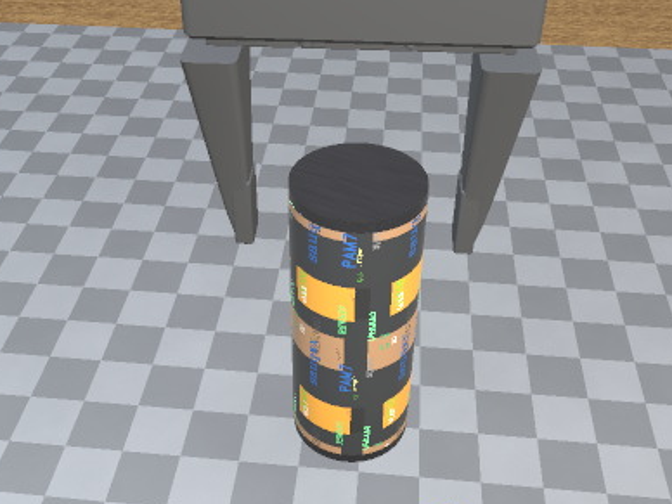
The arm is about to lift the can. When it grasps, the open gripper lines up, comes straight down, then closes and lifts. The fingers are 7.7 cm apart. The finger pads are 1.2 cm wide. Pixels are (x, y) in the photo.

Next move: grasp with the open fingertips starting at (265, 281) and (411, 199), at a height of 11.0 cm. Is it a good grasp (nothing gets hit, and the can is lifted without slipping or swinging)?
Yes.
